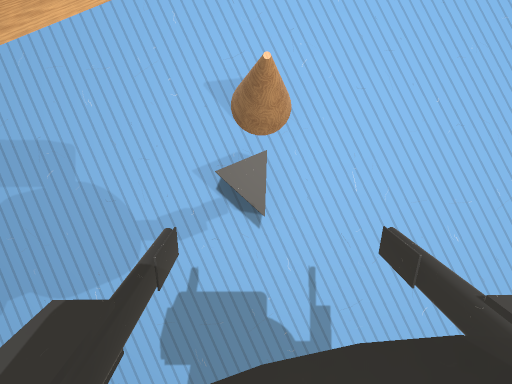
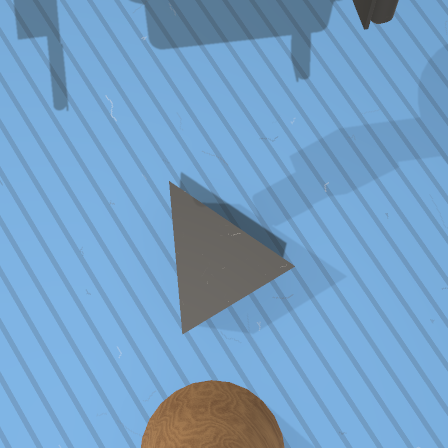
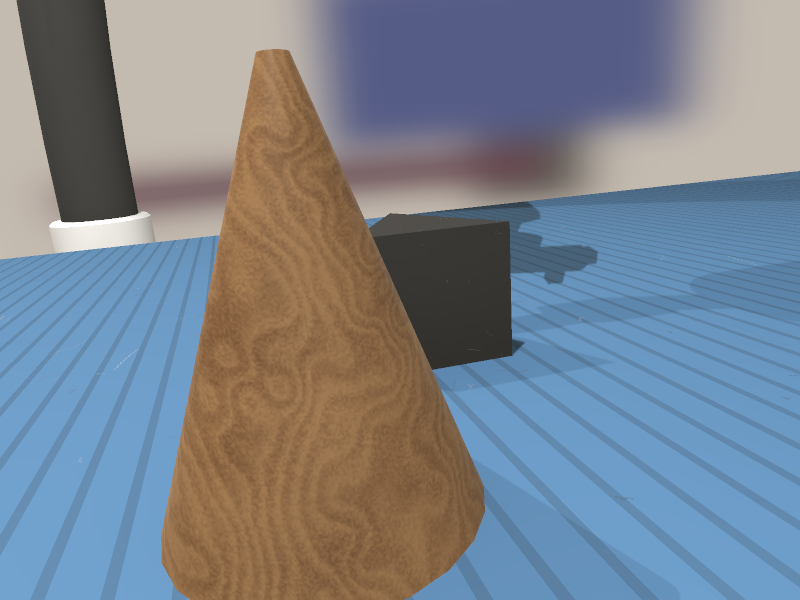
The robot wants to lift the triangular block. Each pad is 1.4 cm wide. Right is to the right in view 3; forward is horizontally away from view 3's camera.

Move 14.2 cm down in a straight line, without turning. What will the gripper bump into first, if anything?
The table
